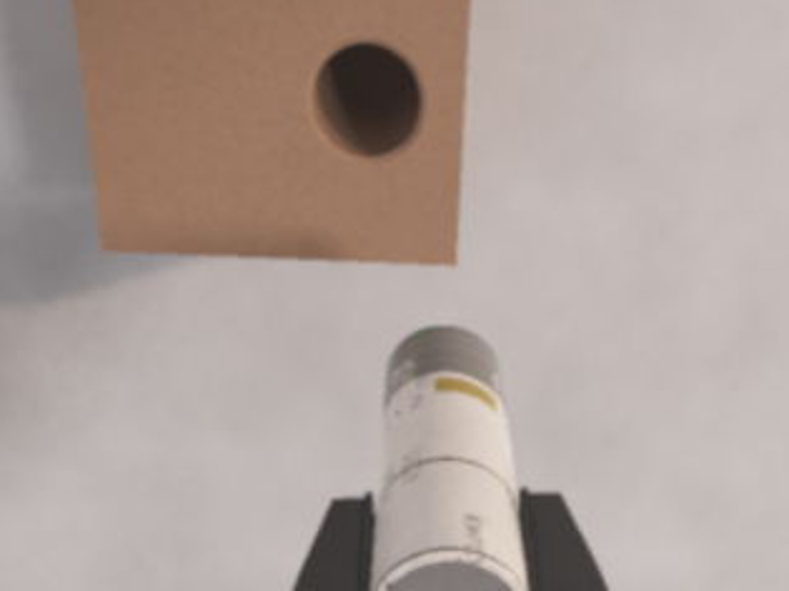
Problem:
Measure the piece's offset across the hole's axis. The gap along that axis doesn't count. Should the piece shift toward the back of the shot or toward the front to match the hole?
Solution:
Toward the front
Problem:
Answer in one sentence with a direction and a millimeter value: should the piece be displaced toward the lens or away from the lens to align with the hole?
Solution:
It should be displaced 29.6 mm toward the lens.
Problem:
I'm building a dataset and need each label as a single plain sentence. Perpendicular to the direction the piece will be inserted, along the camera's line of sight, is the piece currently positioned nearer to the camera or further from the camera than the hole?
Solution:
It is positioned further from the camera.
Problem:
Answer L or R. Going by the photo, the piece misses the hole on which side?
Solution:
R
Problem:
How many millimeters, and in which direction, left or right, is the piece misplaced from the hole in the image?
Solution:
15.0 mm, right
